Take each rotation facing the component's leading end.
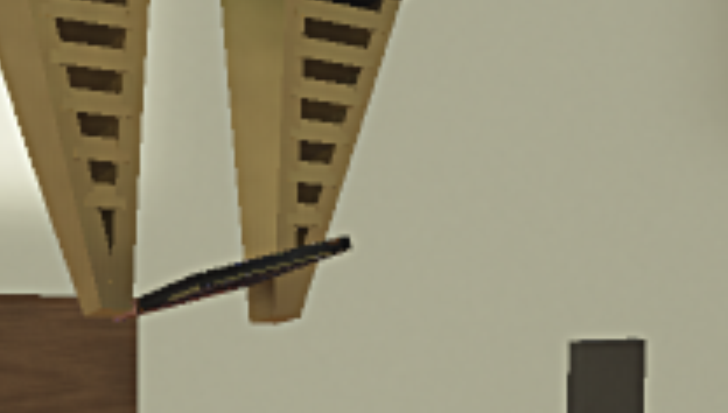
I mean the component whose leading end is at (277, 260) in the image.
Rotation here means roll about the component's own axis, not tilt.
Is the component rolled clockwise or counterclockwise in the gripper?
counterclockwise

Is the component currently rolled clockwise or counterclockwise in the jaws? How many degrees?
counterclockwise, 16 deg

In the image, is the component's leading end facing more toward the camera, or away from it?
toward
